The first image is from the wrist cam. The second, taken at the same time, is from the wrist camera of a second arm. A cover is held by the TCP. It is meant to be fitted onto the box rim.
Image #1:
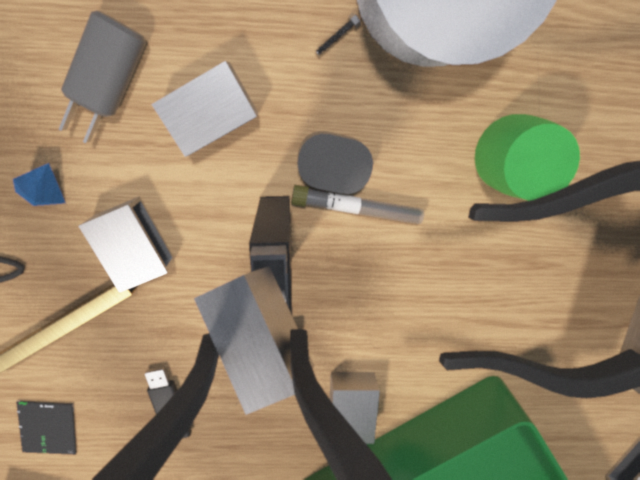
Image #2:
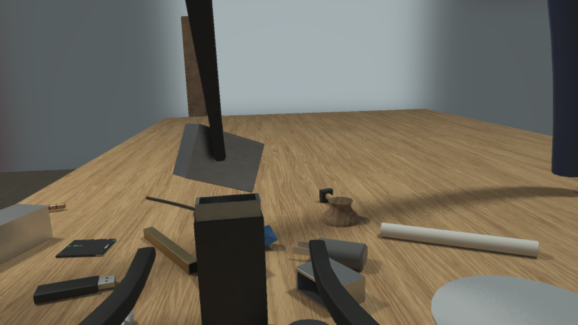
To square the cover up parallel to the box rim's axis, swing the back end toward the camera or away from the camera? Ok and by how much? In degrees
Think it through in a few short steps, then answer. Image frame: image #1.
Leading end at (270, 325)
20 mm back along its center line: (253, 337)
If it were straight, that would be at (267, 354)
The difference has a component of 13.2 px toward the camera
At about 2.48 px/mm, that's 13.2 / 2.48 = 5.3 mm
Its back end leans asin(5.3 / 20) = 15° that way, so its leading end points away from the camera
So: Away, 15°
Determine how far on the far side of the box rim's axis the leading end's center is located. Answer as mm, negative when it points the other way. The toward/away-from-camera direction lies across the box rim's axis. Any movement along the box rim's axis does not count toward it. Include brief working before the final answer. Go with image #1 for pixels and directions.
Image #1: leading end at (270, 325), box rim at (270, 296)
Image #2: leading end at (213, 183), box rim at (227, 198)
Let g be the gap along the axis, d the offset away from image #1's camera, and s the offset to the right in image #1
s ≈ 0.8 mm
In image #1 it looks 11.0 mm out along the axis: 0.45 g + 0.89 d = 11.0
In image #2 it looks 9.1 mm out along the axis: 0.95 g + 0.04 d - 0.3 s = 9.1
Solving: g = 9.5 mm, d = 7.5 mm
So: 7.5
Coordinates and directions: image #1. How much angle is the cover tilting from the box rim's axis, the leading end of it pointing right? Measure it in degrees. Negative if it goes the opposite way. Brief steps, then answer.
Leading end at (270, 325)
20 mm back along its center line: (253, 337)
If it were straight, that would be at (267, 354)
The difference has a component of 15.2 px left
At about 2.88 px/mm, that's 15.2 / 2.88 = 5.3 mm
Its back end leans asin(5.3 / 20) = 15° that way, so its leading end points right
So: 15
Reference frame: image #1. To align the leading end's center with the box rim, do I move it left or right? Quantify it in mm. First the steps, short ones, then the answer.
Leading end at (270, 325), box rim at (270, 296)
Gap along the axis ≈ 9.5 mm
Pushed straight on, it lands at (271, 313)
Its miss has a component of 2.0 px right
Scale that way ≈ 2.46 px/mm
Offset = 2.0 / 2.46 = 0.8 mm
So: Left, 0.8 mm
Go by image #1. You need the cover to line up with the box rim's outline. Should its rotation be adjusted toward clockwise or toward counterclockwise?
It should be adjusted toward clockwise.
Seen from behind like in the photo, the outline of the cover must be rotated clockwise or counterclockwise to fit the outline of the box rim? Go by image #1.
clockwise
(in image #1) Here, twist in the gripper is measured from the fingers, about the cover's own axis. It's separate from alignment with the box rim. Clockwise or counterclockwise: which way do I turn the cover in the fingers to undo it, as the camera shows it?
clockwise
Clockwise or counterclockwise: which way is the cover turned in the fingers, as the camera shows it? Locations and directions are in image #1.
counterclockwise
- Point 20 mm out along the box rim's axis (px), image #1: (268, 321)
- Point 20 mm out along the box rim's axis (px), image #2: (225, 165)
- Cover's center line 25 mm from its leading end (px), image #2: (223, 141)
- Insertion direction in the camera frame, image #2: [0.02, 0.97, 0.22]
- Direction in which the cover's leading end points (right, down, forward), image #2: [-0.23, 0.97, -0.06]
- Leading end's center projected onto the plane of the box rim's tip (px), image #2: (214, 199)
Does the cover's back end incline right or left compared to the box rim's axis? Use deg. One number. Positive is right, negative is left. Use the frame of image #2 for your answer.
17
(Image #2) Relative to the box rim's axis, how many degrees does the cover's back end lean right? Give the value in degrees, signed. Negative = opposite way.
17
